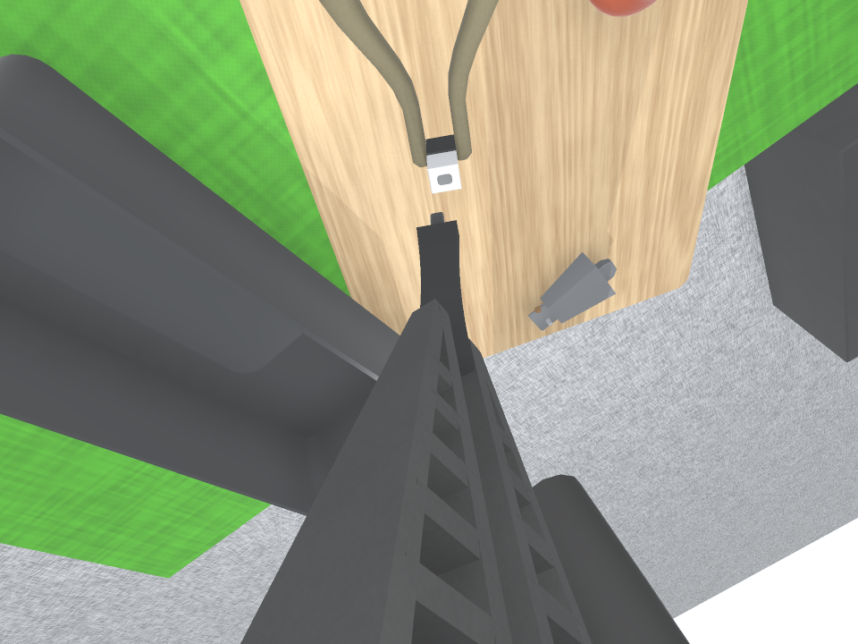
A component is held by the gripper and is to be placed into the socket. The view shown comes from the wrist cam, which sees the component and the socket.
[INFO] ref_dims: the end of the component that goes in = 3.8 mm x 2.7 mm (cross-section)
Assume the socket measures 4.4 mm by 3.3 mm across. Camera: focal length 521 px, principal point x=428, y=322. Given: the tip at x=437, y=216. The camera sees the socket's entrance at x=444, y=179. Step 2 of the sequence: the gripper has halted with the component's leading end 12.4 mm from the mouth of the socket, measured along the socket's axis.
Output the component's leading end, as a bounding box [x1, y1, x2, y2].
[430, 211, 444, 221]

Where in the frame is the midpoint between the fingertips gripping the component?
x=447, y=333

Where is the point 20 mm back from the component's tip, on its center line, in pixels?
x=439, y=253

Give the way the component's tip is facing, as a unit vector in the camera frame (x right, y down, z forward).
[-0.01, -0.63, 0.78]

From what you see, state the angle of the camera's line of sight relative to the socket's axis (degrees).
26°

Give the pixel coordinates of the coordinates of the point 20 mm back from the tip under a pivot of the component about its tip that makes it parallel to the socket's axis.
x=439, y=256

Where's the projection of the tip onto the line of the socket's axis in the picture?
x=446, y=199

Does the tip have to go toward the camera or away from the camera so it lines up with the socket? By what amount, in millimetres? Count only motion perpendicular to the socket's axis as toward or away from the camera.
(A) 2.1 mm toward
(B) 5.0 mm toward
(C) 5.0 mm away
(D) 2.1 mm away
B

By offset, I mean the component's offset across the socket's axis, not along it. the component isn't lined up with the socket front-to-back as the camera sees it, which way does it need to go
forward, toward the camera

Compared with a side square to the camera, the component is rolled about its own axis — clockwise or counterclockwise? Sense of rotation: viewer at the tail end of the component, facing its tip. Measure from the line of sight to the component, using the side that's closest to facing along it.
counterclockwise

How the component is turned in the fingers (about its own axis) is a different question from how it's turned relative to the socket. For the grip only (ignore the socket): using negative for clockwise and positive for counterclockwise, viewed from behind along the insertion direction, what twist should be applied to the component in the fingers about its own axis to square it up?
25°

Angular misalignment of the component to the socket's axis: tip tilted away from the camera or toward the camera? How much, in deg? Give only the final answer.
away, 3°

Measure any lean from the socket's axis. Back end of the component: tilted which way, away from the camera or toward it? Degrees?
Toward the camera, 3°
